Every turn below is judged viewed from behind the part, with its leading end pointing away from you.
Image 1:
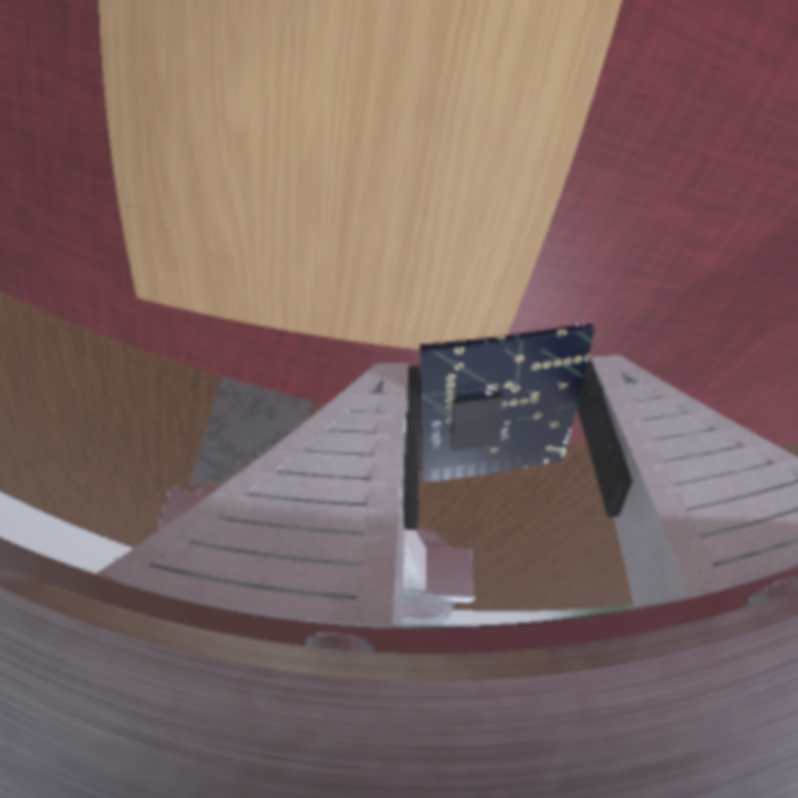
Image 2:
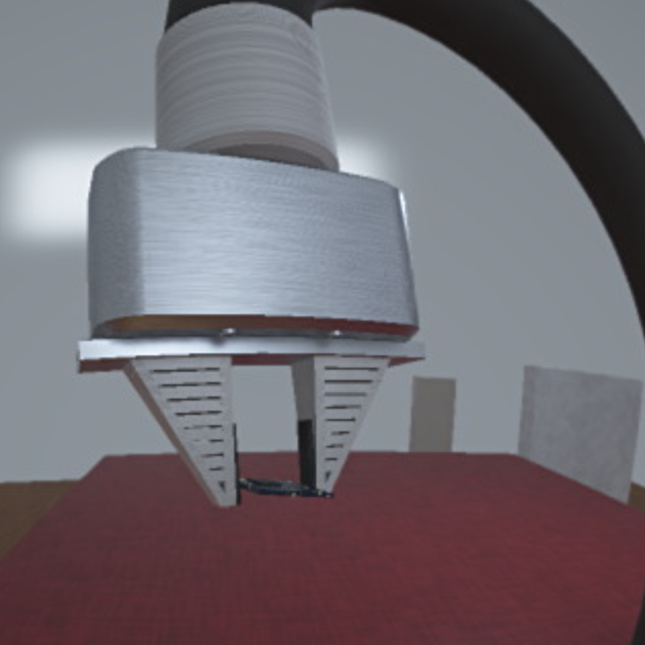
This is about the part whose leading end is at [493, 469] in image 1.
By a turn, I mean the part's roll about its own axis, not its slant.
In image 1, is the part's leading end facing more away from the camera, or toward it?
Away
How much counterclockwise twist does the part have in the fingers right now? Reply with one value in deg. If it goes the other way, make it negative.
+8.1
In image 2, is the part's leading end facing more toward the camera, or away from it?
Toward
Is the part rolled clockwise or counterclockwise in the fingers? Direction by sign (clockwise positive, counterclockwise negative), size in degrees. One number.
-8.1
